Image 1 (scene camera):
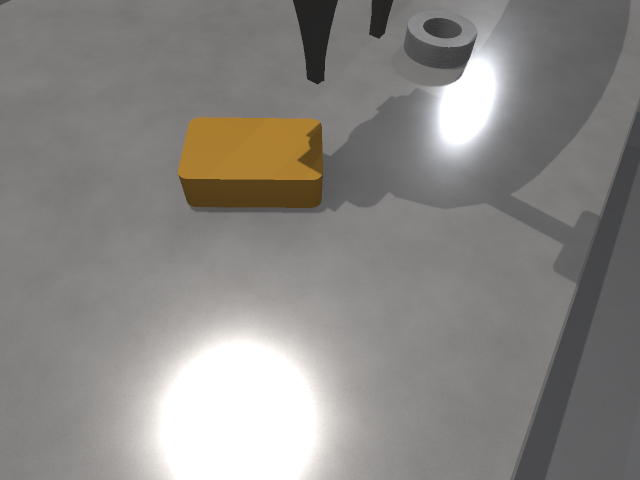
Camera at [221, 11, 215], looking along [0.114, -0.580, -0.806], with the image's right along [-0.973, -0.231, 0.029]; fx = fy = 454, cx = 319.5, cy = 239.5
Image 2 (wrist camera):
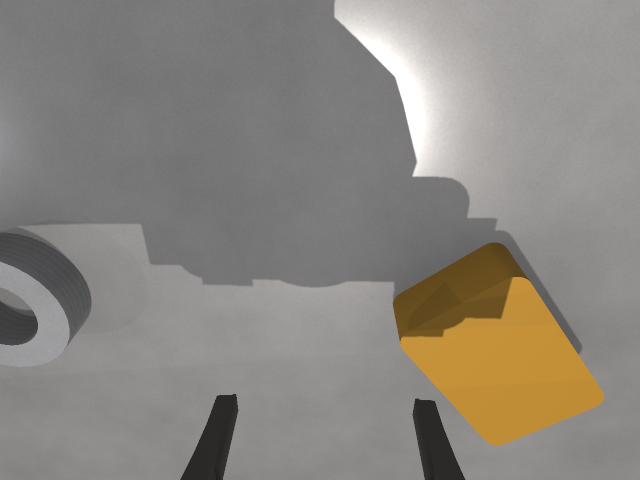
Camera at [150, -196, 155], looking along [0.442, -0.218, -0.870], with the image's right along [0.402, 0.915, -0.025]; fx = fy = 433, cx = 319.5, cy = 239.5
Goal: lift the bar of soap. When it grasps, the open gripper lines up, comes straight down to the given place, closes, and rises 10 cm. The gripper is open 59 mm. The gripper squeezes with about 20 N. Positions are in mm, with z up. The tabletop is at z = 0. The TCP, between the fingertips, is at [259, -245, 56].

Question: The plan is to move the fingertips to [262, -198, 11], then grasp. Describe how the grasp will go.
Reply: A finger hits the bar of soap on the way in.

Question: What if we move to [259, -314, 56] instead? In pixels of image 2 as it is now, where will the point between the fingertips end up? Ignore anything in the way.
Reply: [153, 451]
